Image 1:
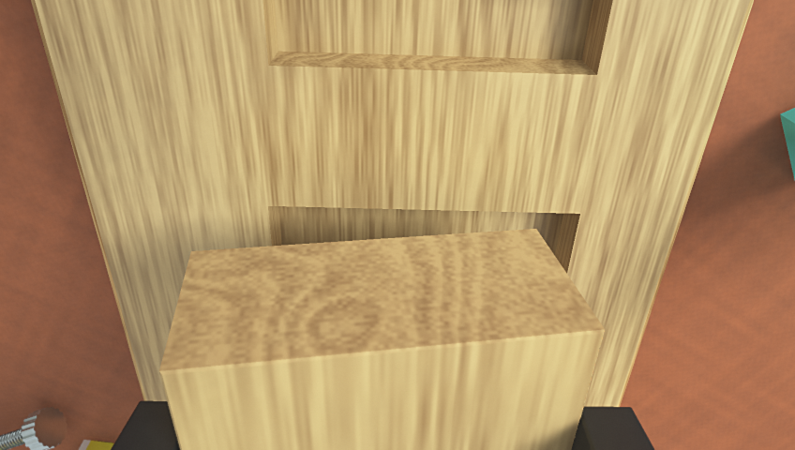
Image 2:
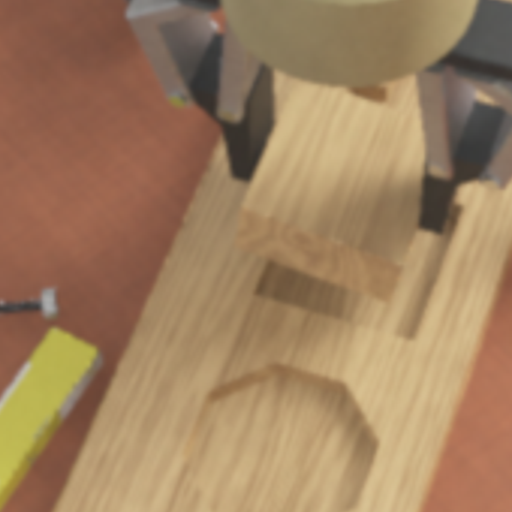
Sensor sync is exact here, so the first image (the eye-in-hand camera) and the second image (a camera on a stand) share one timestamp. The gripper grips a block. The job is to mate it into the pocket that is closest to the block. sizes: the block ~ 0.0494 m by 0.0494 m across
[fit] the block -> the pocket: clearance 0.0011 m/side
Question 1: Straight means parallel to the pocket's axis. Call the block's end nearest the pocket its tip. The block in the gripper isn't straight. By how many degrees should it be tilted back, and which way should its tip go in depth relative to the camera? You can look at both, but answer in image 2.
3°, tip toward the camera

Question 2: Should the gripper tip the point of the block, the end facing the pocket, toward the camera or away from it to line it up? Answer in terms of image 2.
Toward the camera

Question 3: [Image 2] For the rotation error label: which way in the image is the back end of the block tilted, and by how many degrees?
Right, 8°

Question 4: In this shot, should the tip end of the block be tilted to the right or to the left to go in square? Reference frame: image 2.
It should be tilted to the right.

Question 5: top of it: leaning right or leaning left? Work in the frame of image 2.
right

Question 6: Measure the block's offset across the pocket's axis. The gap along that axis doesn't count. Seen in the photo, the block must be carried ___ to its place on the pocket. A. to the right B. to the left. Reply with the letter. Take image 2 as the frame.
A

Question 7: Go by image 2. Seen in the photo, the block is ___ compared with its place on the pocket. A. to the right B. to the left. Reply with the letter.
B

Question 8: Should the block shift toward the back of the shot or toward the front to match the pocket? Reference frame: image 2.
Toward the front

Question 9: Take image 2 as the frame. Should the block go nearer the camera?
Yes

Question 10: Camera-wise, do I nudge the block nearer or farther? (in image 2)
nearer
